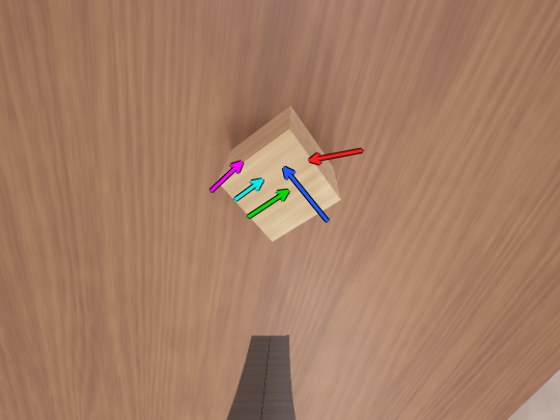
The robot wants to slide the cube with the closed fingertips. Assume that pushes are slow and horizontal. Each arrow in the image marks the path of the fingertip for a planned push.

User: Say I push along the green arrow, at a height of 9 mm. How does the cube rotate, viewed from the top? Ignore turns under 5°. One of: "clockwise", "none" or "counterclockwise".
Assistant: counterclockwise
